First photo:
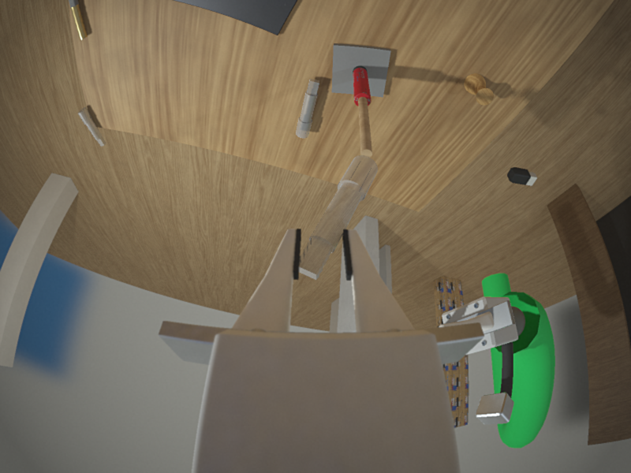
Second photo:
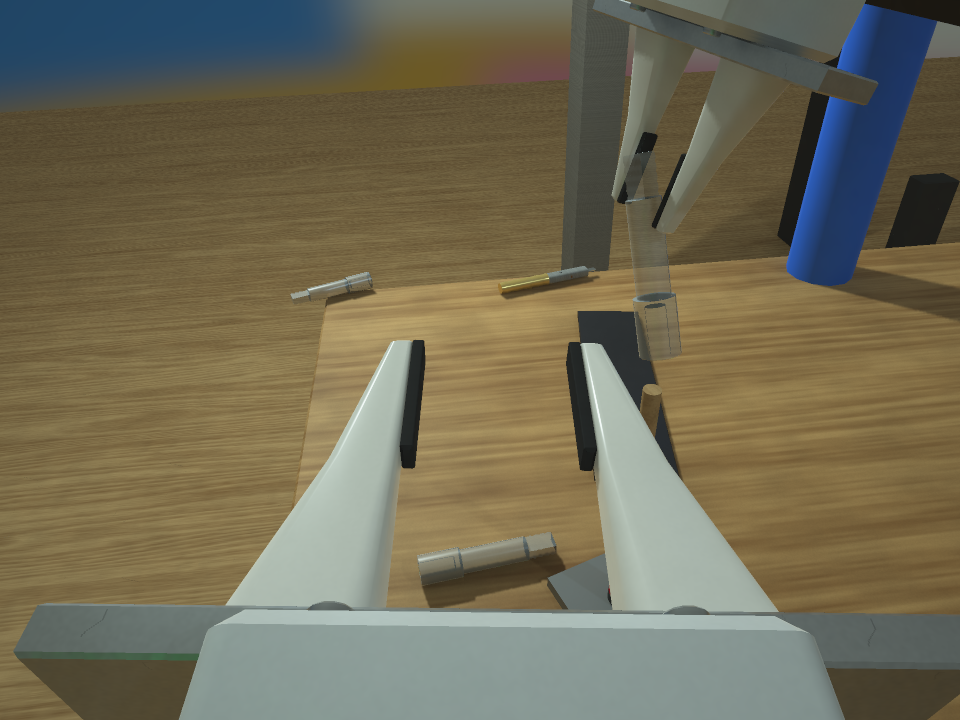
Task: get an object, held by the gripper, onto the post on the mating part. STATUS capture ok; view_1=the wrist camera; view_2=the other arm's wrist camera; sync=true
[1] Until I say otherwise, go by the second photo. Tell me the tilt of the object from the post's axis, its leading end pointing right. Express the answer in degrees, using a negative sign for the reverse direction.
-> +13.6

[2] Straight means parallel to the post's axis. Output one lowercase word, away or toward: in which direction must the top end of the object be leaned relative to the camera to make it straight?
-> toward

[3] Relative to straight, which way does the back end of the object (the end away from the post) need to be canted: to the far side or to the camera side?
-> Camera side
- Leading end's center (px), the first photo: [365, 165]
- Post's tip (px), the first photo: [366, 153]
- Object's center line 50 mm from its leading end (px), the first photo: [327, 234]
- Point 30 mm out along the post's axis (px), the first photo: [368, 191]
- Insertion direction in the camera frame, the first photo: [0.09, -0.85, 0.52]
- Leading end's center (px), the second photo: [660, 354]
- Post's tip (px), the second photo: [652, 389]
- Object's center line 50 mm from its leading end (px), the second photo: [645, 214]
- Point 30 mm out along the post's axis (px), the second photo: [662, 319]
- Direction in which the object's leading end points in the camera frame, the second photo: [0.17, 0.95, 0.26]
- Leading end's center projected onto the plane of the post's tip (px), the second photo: [655, 385]
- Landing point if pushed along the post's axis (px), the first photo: [364, 150]

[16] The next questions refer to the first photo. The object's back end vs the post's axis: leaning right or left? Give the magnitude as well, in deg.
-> Left, 20.5°
